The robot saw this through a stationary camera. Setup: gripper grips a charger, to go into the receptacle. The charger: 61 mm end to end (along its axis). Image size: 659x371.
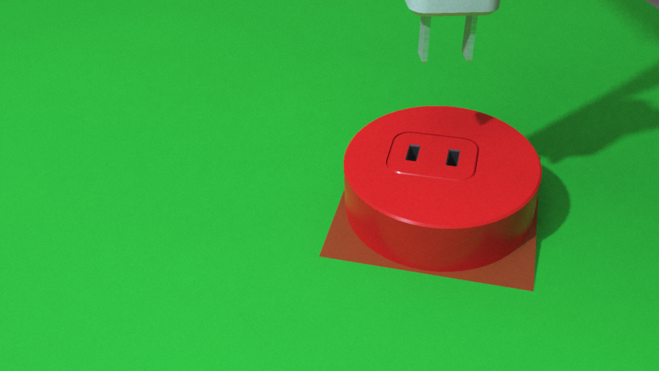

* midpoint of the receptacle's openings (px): (432, 155)
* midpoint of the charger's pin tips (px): (444, 57)
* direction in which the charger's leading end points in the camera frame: [0.00, 0.82, 0.58]
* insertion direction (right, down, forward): [0.04, 0.76, 0.65]
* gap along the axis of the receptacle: 35 mm
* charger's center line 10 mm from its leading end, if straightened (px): (446, 25)
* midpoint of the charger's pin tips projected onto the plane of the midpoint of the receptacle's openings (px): (437, 155)

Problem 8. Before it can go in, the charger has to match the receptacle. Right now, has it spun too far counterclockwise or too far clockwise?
counterclockwise

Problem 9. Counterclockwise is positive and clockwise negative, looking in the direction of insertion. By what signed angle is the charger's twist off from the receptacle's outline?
+19°

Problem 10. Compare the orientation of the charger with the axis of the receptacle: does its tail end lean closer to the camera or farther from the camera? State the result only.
farther

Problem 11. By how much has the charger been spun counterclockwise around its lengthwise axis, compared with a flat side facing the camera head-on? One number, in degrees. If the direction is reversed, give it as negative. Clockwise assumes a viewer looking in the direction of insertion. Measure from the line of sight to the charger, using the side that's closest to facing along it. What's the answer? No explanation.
14

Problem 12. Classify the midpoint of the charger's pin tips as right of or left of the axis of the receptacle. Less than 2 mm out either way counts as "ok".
ok

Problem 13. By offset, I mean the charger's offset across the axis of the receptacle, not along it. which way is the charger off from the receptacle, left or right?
right

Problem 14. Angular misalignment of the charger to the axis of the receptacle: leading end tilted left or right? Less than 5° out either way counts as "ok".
ok
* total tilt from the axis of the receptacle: 6°
